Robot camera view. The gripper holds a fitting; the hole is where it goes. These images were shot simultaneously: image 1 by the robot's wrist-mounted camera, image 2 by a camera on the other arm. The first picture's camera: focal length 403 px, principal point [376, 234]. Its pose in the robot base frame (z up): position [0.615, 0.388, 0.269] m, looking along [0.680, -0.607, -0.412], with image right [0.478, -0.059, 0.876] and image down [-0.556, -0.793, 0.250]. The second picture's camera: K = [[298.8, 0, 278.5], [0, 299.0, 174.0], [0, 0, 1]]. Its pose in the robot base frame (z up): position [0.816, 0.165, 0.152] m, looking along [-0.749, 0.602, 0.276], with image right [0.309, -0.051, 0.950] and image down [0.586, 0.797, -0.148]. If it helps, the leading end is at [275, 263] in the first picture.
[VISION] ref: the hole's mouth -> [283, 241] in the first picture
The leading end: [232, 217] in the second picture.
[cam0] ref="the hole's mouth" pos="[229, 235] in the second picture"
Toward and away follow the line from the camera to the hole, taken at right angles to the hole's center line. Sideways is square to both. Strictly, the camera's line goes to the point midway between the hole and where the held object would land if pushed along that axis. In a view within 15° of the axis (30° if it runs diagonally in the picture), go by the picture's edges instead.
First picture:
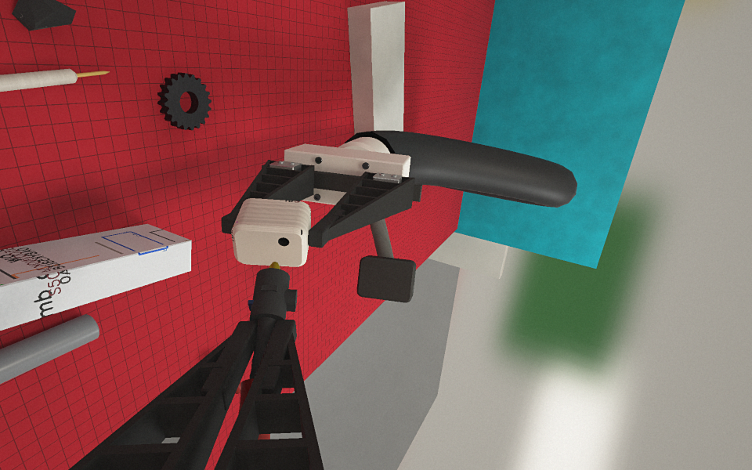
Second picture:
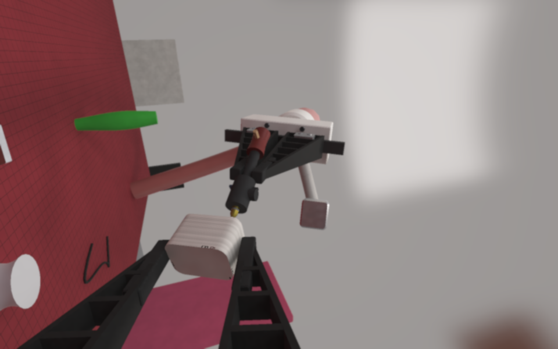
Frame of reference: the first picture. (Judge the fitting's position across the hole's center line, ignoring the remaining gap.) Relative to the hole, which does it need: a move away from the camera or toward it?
toward
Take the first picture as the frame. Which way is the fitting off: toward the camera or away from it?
Away from the camera, 3 mm.
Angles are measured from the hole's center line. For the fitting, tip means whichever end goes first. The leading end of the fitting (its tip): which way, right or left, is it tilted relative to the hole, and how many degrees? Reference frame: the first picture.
Left, 5°
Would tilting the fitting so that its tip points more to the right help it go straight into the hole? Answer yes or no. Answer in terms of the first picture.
yes
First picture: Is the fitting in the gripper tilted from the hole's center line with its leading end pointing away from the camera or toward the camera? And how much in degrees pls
Toward, 15 degrees
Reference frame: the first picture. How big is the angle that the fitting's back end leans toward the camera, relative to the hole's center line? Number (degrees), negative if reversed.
-15
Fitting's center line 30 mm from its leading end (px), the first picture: [265, 334]
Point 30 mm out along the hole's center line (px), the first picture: [271, 293]
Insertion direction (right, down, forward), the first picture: [-0.04, -0.61, 0.79]
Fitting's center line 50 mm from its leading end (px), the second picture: [256, 150]
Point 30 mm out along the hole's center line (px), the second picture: [247, 198]
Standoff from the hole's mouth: 11 mm
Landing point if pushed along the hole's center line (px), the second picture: [225, 231]
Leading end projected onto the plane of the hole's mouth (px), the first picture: [279, 246]
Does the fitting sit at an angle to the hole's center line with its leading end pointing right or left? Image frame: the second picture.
Right
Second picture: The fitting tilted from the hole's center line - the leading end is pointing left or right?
Right
